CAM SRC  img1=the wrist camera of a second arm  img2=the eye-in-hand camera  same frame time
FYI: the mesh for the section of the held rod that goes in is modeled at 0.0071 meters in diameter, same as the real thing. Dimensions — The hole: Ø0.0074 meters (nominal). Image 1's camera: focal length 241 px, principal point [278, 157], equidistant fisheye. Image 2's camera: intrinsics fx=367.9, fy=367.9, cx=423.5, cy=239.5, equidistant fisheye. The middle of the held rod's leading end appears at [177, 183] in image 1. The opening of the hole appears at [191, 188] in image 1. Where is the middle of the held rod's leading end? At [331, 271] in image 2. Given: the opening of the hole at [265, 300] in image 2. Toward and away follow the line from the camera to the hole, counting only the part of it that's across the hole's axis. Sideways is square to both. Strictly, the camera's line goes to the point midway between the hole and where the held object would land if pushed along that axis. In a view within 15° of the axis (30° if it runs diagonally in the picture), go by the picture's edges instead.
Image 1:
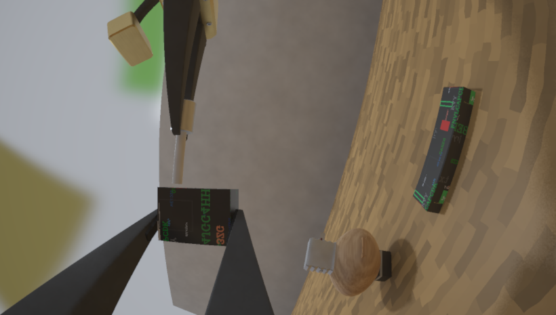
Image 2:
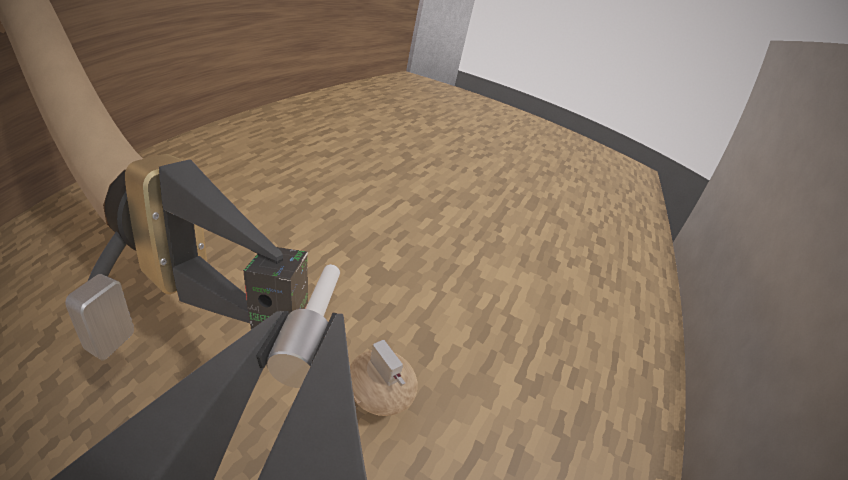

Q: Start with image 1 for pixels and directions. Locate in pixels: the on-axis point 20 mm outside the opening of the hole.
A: [192, 150]

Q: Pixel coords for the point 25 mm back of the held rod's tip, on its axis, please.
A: [180, 147]

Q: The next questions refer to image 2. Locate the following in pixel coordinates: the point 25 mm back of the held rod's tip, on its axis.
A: [316, 307]

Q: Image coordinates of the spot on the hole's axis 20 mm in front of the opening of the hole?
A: [249, 326]

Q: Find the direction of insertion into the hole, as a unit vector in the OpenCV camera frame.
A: [0.01, -0.41, 0.91]

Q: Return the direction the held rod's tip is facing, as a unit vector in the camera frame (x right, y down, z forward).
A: [0.02, -0.46, 0.89]

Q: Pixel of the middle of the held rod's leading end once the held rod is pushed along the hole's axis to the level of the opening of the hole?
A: [333, 269]

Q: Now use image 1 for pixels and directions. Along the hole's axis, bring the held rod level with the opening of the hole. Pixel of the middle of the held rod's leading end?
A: [177, 187]

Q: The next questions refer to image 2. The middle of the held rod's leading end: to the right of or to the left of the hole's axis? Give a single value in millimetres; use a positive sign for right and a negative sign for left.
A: 20

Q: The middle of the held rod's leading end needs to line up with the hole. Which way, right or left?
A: left

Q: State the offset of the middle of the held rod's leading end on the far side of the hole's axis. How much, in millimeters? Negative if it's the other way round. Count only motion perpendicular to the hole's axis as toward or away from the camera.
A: -36

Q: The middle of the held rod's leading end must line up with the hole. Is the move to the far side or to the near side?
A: far side

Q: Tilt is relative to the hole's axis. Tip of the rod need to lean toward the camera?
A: No

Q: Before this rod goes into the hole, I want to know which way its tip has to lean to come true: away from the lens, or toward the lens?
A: Away from the lens

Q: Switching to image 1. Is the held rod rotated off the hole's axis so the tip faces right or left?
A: left
